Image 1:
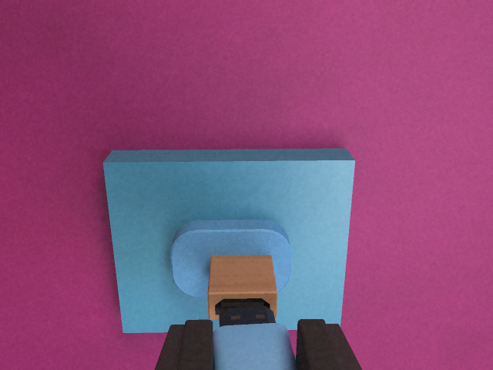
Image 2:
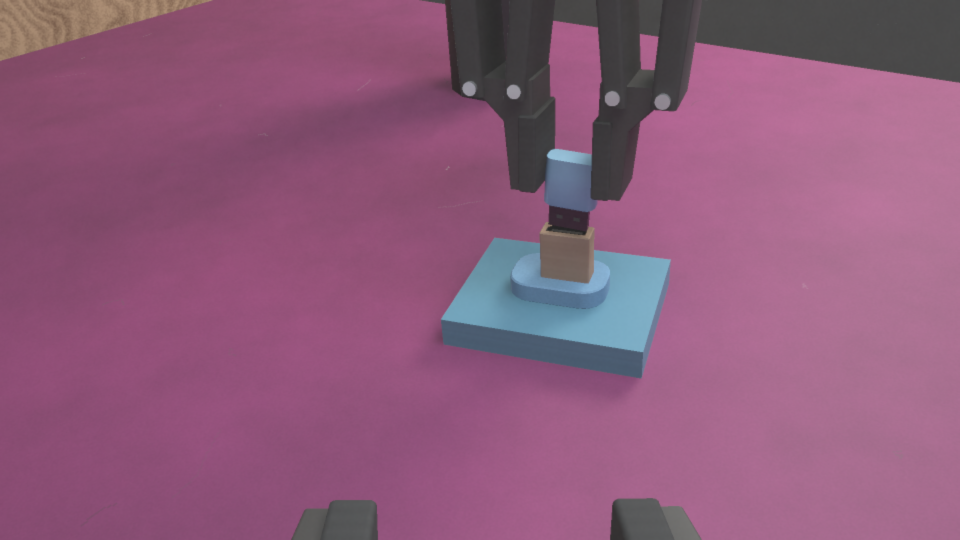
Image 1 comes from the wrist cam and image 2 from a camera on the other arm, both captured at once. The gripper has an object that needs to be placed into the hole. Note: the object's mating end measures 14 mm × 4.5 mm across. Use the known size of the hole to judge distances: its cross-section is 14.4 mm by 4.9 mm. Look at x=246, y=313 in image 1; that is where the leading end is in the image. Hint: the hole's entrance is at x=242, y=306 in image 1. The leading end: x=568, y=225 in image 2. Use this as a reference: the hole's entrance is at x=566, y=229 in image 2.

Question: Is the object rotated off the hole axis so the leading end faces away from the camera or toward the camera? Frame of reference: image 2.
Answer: Away

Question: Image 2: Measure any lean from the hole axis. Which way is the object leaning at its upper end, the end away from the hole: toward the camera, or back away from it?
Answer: Toward the camera

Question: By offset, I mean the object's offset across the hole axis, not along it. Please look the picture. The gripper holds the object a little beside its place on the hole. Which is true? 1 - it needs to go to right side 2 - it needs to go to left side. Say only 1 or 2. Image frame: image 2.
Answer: 2

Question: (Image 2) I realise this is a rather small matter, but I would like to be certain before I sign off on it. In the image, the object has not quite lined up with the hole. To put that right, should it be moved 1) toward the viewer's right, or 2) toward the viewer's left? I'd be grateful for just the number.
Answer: 2
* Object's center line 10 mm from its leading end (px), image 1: x=250, y=340
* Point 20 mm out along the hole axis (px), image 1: x=244, y=360
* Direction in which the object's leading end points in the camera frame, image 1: [-0.10, -0.39, 0.92]
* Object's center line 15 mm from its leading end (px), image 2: x=571, y=188
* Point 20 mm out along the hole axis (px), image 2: x=566, y=179
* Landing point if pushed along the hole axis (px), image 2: x=568, y=230
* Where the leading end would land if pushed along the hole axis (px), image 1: x=245, y=308

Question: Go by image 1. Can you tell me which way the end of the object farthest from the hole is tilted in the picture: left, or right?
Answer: Right

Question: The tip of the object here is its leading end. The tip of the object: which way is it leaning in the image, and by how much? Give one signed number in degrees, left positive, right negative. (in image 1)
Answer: 4°

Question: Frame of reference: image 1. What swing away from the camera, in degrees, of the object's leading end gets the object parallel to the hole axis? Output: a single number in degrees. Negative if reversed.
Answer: 1
